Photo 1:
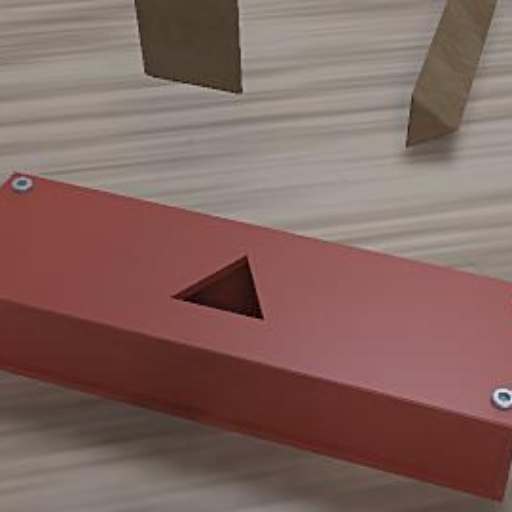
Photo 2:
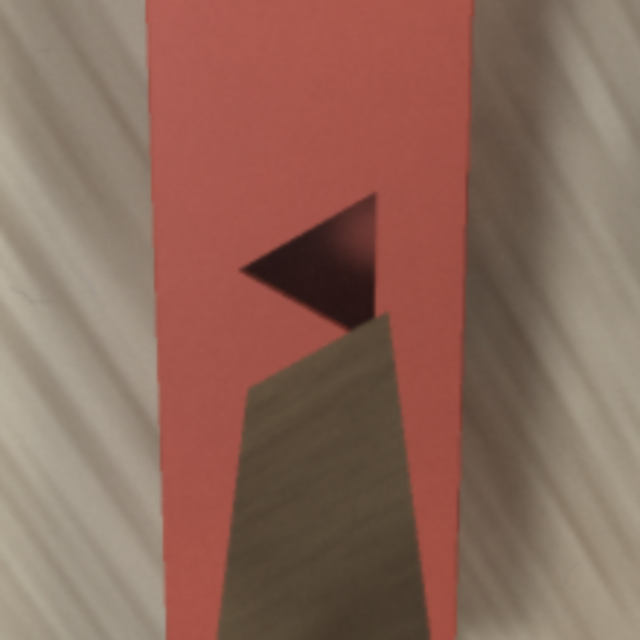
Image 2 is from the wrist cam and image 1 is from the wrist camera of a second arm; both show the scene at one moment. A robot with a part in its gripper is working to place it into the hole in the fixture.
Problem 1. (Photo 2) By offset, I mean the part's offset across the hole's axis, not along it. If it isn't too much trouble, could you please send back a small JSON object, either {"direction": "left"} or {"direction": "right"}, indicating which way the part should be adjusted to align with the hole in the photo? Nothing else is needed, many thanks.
{"direction": "left"}
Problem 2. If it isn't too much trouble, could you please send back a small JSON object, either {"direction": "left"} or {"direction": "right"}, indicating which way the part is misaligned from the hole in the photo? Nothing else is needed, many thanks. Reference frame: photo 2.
{"direction": "right"}
